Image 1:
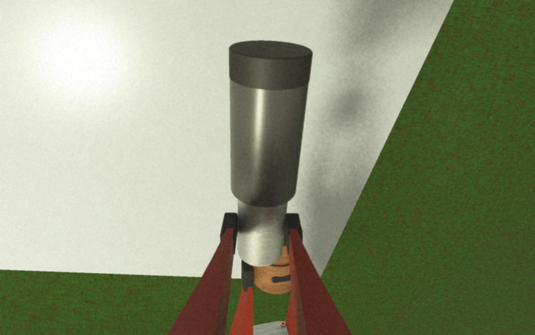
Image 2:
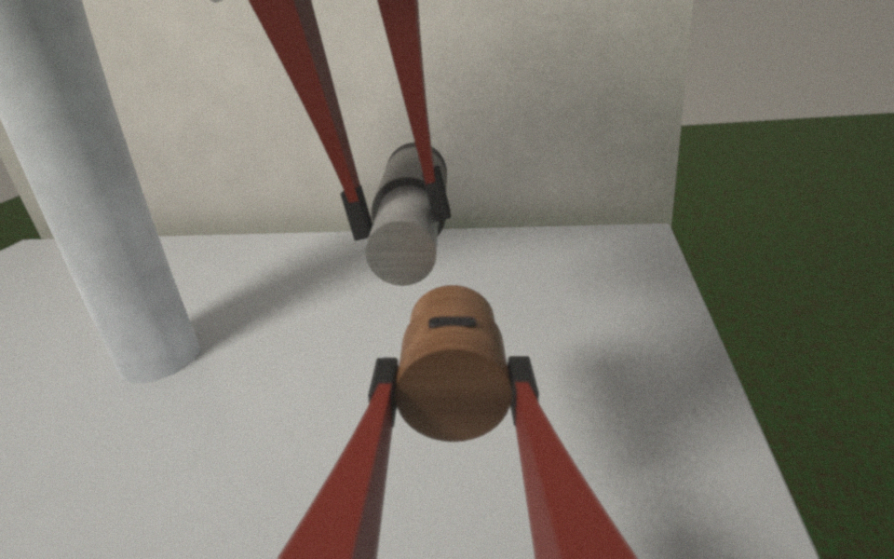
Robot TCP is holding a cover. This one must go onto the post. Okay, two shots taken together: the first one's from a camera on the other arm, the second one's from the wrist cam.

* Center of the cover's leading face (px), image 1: (279, 229)
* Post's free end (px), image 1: (260, 248)
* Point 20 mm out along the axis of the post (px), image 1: (258, 272)
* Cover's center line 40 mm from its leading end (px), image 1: (275, 271)
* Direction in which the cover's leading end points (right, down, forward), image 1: [0.05, -0.86, -0.51]
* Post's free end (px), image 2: (401, 254)
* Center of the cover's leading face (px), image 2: (452, 322)
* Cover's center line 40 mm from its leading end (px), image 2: (453, 391)
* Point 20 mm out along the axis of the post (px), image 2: (396, 279)
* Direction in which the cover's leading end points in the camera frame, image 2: [0.01, -0.44, 0.90]
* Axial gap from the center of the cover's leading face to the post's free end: 9.2 mm
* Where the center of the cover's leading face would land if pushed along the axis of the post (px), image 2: (452, 309)
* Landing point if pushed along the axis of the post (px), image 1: (280, 218)
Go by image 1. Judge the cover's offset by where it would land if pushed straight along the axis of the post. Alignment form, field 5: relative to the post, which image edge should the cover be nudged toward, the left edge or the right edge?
Left edge
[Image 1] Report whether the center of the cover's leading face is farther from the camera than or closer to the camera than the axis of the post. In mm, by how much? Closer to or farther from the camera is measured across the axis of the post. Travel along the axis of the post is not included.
Farther, 27.6 mm
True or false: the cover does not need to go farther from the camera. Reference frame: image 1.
True
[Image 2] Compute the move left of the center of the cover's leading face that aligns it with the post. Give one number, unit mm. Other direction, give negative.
+20.6
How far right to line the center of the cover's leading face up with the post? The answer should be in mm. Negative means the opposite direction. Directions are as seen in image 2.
-20.6
